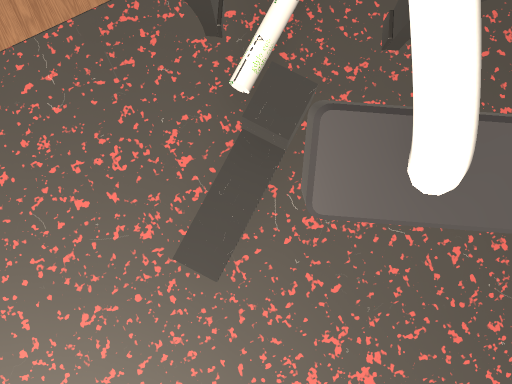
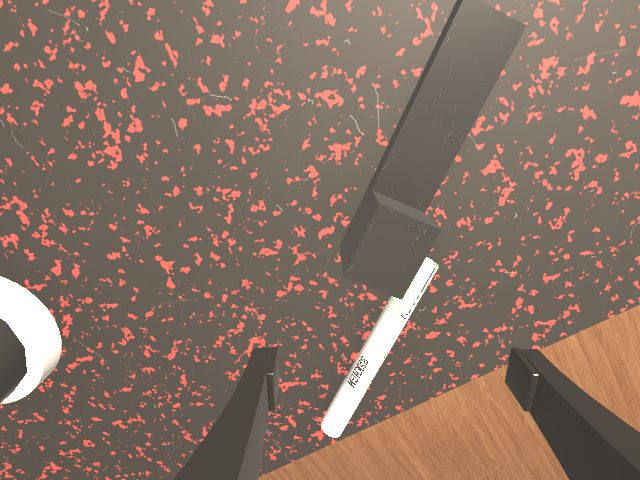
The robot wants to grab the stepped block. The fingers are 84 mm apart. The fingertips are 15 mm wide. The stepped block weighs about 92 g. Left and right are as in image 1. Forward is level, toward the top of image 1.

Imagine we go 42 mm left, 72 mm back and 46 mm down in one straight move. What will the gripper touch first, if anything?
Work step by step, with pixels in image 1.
Path of the gripper's tip: [302, 30] to [225, 178]
Height above the table: 98 mm to 52 mm
Nothing is in the way.
Answer: Nothing
